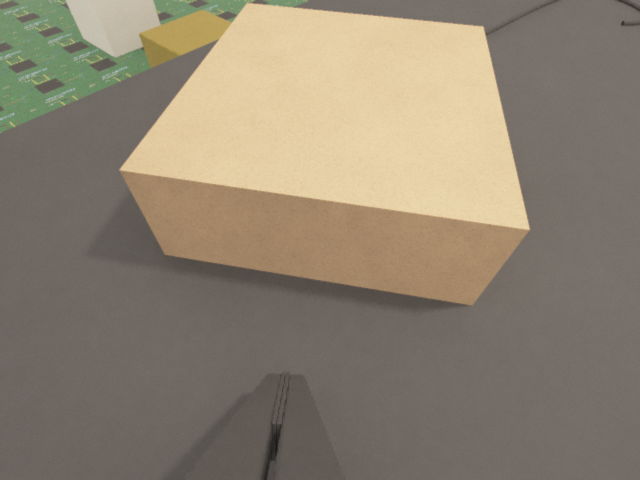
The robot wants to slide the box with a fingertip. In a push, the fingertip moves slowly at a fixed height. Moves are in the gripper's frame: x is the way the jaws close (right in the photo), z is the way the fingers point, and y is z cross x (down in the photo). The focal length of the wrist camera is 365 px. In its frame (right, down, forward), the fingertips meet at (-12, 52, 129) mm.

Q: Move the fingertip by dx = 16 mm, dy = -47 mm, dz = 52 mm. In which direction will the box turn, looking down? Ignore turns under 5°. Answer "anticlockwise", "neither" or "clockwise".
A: neither

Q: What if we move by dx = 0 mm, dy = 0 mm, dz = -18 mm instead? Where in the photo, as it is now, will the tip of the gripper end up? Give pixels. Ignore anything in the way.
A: (279, 419)

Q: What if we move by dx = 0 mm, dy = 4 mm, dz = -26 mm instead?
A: (276, 452)

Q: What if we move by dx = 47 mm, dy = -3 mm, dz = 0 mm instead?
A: (418, 385)
